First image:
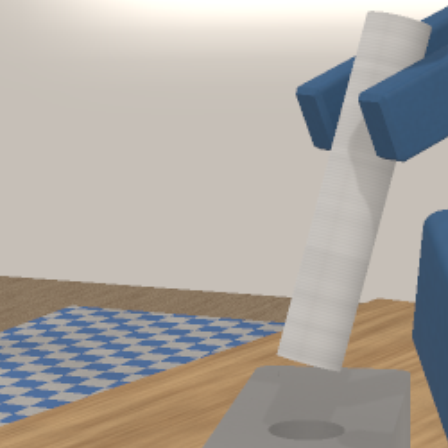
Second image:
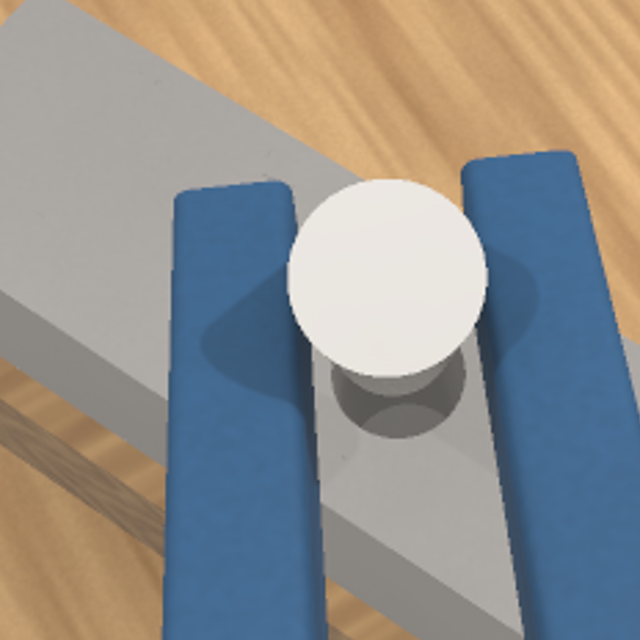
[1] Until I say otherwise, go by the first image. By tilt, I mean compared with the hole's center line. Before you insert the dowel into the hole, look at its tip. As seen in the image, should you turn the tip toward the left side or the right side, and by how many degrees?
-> The right side, 14.8 degrees
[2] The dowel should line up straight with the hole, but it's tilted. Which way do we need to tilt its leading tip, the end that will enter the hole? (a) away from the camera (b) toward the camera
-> a
